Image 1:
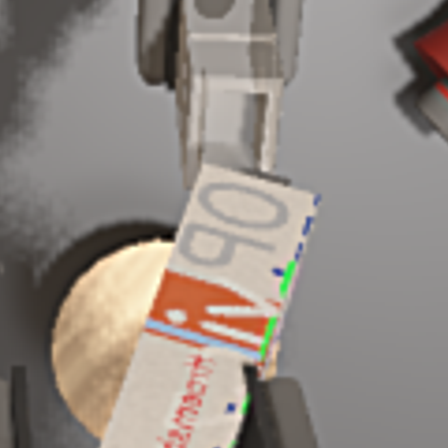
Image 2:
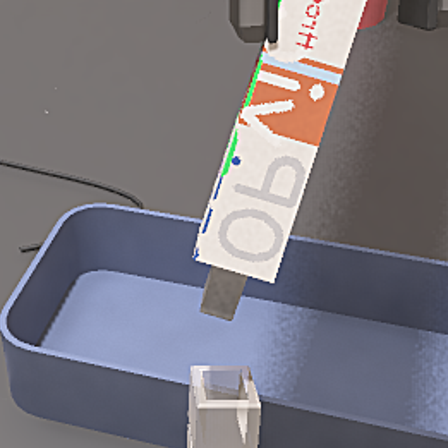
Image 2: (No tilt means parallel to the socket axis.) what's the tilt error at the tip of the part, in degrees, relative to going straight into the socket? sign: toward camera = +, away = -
+2.6°
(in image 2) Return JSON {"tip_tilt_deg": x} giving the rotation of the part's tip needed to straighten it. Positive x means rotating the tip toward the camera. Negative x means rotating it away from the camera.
{"tip_tilt_deg": -2.6}
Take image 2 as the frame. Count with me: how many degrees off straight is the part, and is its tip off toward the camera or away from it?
2.6 degrees, toward the camera.
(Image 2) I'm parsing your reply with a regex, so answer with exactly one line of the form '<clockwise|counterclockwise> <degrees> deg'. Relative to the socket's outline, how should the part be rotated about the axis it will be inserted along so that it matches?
counterclockwise 8.1 deg
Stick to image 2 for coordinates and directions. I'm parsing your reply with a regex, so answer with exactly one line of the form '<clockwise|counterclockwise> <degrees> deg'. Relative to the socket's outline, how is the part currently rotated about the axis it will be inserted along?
clockwise 8.1 deg
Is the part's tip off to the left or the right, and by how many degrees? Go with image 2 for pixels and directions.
The left, 14.3°
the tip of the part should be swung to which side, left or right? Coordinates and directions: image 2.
right
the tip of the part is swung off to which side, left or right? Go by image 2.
left
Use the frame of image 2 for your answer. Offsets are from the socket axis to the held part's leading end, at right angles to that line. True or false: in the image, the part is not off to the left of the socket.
False
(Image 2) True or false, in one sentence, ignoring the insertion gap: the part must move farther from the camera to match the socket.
False, it must not move farther from the camera.
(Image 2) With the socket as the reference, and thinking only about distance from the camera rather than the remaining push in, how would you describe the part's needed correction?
Closer to the camera
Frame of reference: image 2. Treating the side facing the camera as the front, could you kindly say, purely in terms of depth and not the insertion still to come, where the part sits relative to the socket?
Behind it
